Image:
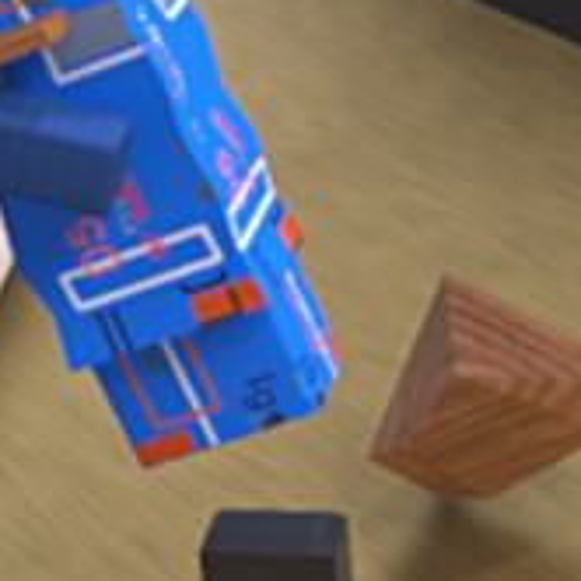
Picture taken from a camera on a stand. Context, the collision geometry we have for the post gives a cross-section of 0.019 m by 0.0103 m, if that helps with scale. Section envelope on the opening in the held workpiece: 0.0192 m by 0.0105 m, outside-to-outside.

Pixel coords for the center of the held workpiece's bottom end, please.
(244, 413)
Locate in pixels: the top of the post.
(272, 521)
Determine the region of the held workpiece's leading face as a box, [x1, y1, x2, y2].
[141, 355, 345, 472]
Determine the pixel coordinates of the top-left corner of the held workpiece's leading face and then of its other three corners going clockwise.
(172, 414), (345, 355), (322, 411), (141, 472)
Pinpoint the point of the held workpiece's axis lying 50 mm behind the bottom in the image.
(80, 81)
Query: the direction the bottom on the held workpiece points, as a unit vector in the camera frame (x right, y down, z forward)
[0.37, 0.86, 0.35]
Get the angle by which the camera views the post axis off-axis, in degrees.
59°
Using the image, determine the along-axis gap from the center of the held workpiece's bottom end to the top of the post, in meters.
0.0168 m
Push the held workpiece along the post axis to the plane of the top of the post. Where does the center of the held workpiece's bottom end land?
(254, 519)
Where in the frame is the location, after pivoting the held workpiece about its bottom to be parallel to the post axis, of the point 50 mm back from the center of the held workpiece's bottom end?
(211, 66)
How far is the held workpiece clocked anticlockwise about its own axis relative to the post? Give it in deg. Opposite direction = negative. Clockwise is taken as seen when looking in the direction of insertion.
+1
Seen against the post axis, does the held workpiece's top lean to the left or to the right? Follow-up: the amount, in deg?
left, 20°
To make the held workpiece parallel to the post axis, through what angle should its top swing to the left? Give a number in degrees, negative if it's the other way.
-20
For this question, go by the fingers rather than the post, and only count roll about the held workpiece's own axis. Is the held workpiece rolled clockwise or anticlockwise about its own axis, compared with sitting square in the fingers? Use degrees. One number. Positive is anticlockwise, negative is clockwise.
+2
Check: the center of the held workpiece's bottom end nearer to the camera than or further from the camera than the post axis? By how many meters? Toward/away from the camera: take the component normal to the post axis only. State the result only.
further, 0.0012 m
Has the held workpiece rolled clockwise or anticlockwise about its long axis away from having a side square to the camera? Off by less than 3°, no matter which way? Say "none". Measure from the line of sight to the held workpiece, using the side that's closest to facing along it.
clockwise
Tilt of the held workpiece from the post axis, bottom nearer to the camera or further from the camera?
nearer
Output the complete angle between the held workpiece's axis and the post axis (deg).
21°
